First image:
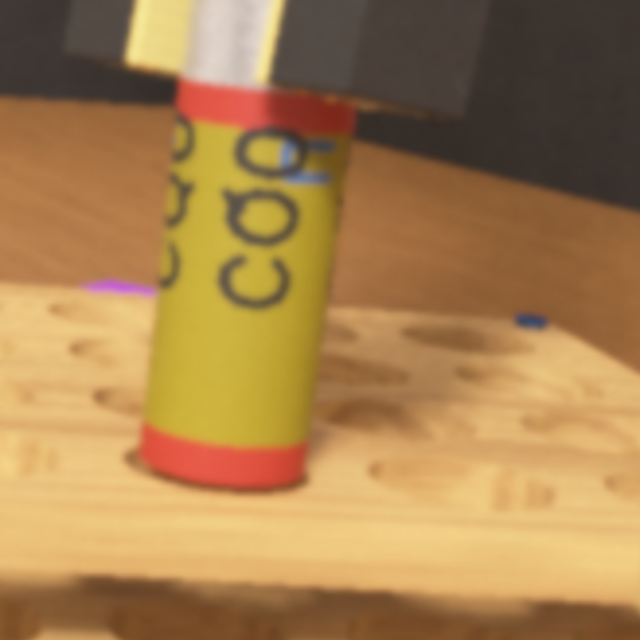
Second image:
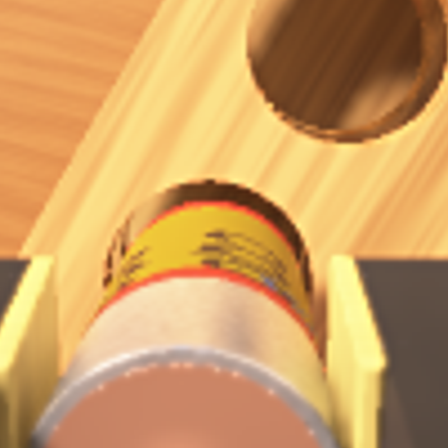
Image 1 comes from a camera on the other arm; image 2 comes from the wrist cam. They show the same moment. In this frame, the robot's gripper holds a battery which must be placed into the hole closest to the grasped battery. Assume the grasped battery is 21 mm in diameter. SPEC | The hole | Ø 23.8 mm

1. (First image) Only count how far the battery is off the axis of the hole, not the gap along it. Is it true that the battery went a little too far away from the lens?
Yes
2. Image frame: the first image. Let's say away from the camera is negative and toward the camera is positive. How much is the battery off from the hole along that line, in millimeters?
-0.8 mm
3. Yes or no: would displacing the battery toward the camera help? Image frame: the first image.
Yes
